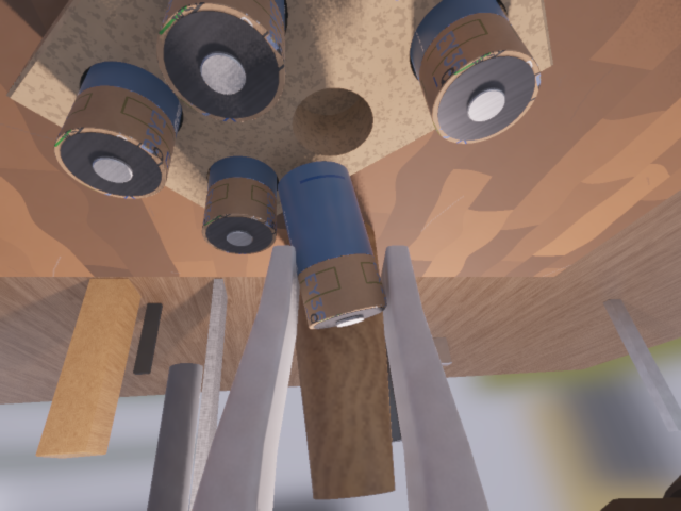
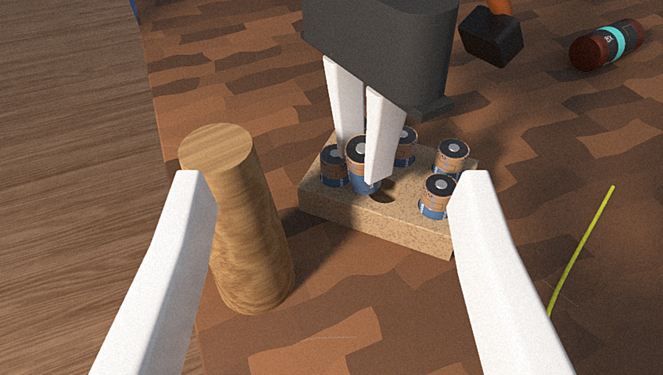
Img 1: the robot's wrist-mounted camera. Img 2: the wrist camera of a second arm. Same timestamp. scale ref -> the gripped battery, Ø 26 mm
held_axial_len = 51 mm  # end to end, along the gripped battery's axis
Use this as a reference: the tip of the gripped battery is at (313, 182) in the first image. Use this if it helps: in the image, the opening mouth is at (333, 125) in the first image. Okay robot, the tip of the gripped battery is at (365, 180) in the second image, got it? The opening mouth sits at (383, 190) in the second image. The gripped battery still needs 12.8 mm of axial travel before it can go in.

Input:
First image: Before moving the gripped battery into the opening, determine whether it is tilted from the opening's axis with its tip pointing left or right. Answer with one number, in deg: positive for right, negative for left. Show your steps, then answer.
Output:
Tip at (313, 182)
50 mm back along its center line: (349, 318)
If it were straight, that would be at (322, 313)
The difference has a component of 26.2 px right
At about 3.34 px/mm, that's 26.2 / 3.34 = 7.8 mm
Its rear end leans asin(7.8 / 50) = 9° that way, so its tip points left
=> -9
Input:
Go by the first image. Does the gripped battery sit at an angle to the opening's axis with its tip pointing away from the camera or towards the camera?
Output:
towards
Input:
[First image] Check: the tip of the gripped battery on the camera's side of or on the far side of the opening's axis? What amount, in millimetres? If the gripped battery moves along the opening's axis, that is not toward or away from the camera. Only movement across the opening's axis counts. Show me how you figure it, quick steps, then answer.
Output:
The first image: tip at (313, 182), opening at (333, 125)
The second image: tip at (365, 180), opening at (383, 190)
Let g be the gap along the axis, d the offset away from the first image's camera, and s the offset to the right in the first image
s ≈ -8.7 mm
In the first image it looks 18.0 mm out along the axis: 0.63 g + 0.78 d + 0.04 s = 18.0
In the second image it looks 6.2 mm out along the axis: 0.66 g - 0.52 d - 0.55 s = 6.2
Solving: g = 12.6 mm, d = 13.3 mm
=> far side, 13.3 mm
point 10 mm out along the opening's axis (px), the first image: (335, 145)
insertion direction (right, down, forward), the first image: [-0.09, -0.85, 0.51]
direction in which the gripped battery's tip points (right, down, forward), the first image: [-0.25, -0.92, 0.30]
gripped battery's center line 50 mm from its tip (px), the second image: (362, 148)
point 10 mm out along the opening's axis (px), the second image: (384, 182)
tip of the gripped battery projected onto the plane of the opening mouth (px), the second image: (364, 190)
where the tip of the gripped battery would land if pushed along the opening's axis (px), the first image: (311, 156)
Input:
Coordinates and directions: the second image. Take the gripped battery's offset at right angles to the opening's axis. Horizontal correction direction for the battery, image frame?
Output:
right
